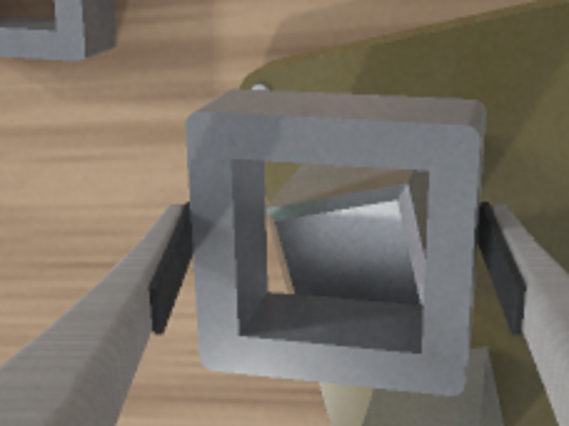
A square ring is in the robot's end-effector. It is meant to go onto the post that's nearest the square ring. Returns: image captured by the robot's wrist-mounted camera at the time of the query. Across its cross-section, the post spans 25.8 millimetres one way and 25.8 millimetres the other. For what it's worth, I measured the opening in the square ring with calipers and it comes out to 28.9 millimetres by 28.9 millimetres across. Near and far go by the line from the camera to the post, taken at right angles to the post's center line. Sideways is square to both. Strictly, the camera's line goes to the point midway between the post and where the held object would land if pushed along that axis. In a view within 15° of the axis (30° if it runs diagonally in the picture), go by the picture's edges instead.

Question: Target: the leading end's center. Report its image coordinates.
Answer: (349, 220)

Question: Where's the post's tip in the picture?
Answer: (349, 269)

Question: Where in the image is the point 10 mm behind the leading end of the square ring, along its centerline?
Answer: (337, 241)

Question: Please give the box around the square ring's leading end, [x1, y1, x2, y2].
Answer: [222, 87, 487, 345]

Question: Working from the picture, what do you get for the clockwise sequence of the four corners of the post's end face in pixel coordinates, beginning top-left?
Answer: (274, 221), (397, 200), (424, 318), (305, 333)

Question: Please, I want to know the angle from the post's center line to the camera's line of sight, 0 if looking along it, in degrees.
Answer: 25

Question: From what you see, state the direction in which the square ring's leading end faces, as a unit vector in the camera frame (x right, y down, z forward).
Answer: [0.20, -0.36, 0.91]

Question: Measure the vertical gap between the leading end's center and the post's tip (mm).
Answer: 2.4

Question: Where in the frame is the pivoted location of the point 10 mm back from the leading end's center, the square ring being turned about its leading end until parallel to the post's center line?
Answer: (337, 241)

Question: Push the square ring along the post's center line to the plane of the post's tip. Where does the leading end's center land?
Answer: (352, 215)

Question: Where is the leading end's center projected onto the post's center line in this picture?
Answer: (346, 275)

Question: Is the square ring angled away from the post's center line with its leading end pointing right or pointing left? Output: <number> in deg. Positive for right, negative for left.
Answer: 0

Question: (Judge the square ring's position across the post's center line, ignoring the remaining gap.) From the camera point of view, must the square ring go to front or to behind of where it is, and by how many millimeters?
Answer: To behind, 9.2 mm

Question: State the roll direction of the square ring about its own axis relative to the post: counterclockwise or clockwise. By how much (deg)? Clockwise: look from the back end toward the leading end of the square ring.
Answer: 14° clockwise
